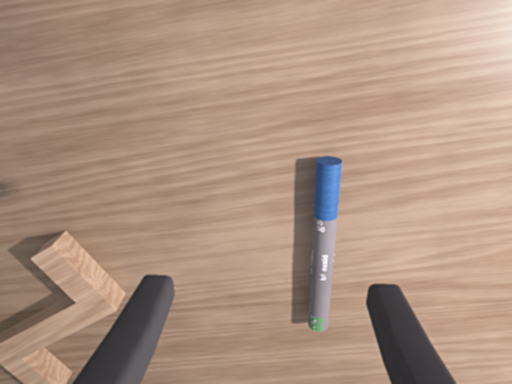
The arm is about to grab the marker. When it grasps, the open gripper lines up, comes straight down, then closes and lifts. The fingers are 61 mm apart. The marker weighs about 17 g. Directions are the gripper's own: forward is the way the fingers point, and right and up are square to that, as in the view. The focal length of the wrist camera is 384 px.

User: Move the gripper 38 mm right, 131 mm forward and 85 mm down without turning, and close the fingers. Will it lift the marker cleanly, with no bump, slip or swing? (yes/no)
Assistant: no

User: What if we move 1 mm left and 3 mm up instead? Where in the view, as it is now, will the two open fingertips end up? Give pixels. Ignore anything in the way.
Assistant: [169, 279] and [364, 287]

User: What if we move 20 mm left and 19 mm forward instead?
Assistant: [134, 250] and [300, 256]

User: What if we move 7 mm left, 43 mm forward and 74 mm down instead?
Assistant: [192, 345] and [313, 351]

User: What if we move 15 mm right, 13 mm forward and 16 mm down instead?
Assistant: [226, 299] and [395, 306]

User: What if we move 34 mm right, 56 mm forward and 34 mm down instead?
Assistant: [278, 269] and [405, 274]

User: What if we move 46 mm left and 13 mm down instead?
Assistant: [43, 311] and [222, 319]
